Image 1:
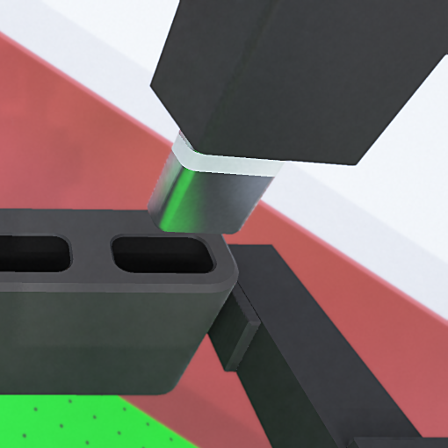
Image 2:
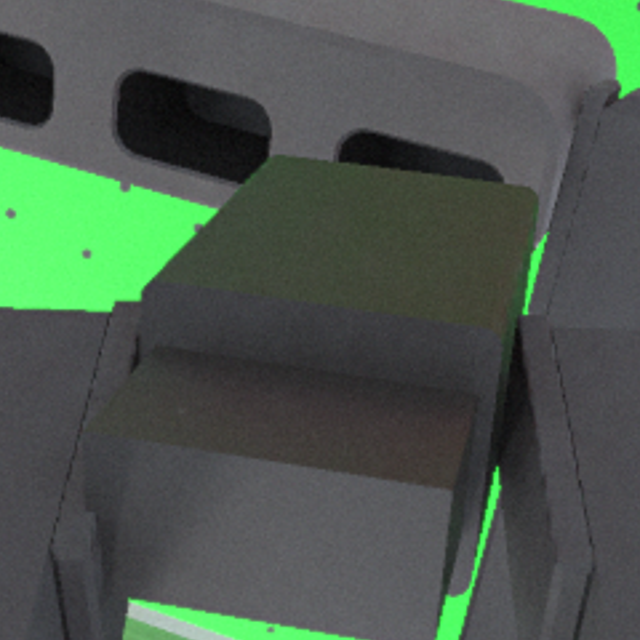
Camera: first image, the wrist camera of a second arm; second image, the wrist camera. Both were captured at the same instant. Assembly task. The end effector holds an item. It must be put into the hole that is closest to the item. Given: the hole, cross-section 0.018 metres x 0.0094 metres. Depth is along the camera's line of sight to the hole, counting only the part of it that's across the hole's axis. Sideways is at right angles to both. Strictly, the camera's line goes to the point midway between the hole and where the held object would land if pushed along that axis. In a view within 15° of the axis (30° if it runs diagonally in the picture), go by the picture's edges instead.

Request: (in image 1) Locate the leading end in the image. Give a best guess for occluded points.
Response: (191,219)
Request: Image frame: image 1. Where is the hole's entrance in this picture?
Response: (162,252)
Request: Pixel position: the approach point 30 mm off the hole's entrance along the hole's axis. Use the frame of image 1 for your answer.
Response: (218,92)
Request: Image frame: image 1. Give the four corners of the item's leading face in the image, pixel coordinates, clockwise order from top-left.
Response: (144,205), (222,209), (240,234), (157,231)
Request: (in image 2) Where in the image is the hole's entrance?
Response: (415,190)
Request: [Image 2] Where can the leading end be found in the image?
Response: (423,219)
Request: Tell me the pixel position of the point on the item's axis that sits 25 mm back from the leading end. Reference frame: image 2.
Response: (376,312)
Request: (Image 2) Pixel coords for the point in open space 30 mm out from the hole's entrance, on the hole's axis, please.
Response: (315,287)
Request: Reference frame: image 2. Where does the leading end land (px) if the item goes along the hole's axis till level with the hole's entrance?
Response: (444,197)
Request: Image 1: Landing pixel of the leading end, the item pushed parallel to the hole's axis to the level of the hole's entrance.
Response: (179,252)
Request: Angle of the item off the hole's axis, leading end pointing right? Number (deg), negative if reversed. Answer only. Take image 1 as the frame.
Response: -6.0
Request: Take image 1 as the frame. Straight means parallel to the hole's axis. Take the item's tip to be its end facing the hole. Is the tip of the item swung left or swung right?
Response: It's swung left.
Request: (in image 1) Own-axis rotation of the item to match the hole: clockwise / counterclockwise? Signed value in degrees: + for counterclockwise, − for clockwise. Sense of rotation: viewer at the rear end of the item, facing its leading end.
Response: -5.6
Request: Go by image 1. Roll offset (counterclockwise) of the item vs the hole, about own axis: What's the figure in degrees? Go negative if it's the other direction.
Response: +5.6
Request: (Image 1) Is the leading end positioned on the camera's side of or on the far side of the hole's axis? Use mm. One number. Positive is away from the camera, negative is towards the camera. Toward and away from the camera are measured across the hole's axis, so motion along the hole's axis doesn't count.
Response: +2
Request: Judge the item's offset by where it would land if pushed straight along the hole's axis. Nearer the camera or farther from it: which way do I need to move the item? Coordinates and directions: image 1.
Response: Nearer the camera.
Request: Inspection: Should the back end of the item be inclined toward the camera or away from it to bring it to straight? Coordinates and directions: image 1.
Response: The back end should be inclined 4.2° toward the camera.
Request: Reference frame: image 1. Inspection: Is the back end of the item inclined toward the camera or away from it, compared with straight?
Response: The back end is inclined 4.2° away from the camera.
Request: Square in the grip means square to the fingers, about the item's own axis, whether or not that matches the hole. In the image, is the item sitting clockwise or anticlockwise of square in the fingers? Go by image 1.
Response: clockwise
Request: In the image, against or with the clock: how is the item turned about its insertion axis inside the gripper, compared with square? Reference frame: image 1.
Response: with the clock
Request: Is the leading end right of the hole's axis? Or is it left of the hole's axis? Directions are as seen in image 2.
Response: right
